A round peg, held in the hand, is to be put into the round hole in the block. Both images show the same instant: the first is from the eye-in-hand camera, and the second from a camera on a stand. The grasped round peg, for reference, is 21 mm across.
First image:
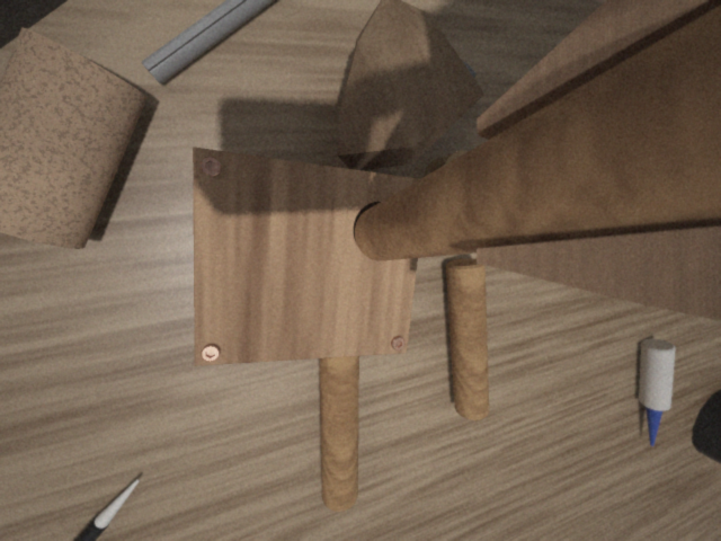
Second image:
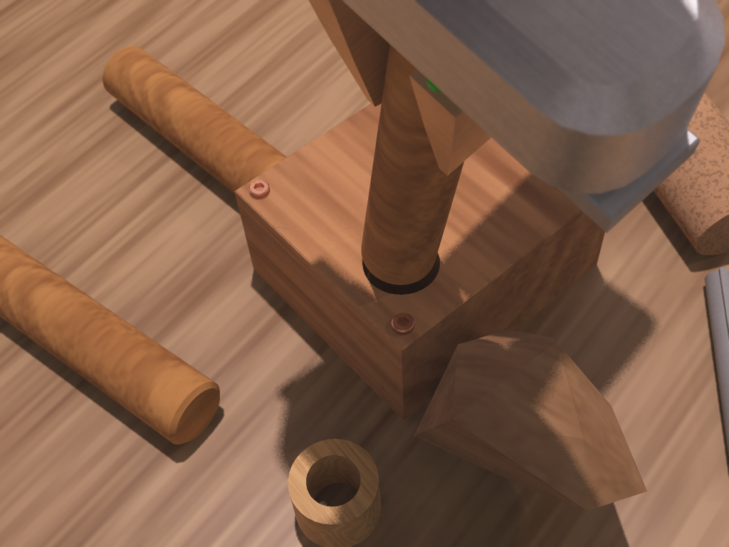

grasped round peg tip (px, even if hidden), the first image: x=379, y=234
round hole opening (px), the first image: x=379, y=229
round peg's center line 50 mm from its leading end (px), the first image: x=459, y=209
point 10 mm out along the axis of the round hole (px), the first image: x=389, y=231
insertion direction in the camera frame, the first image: [-0.30, -0.19, 0.94]
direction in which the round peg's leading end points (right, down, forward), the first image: [-0.32, 0.00, 0.95]
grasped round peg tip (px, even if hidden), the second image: x=398, y=253
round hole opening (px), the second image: x=401, y=262
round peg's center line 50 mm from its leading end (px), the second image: x=420, y=152
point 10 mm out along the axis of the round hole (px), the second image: x=400, y=240
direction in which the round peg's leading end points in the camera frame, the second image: [-0.07, 0.45, 0.89]
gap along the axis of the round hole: 1.9 mm
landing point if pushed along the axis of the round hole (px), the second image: x=398, y=257
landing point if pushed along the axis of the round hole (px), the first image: x=377, y=234
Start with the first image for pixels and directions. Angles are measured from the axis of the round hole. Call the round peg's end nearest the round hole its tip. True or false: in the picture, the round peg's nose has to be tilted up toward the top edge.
True
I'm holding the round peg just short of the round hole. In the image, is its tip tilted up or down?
Down
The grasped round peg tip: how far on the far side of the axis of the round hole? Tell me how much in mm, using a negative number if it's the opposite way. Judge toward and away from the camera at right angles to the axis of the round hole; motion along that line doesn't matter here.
-0.4
